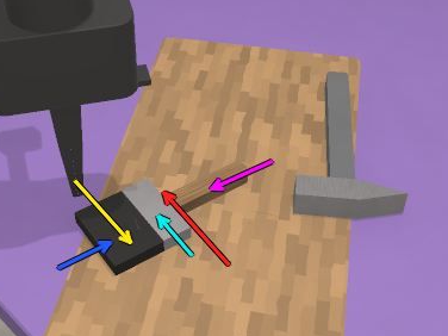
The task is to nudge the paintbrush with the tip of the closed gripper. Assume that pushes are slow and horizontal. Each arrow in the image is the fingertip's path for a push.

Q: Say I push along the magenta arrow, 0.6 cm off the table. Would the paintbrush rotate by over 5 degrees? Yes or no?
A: No
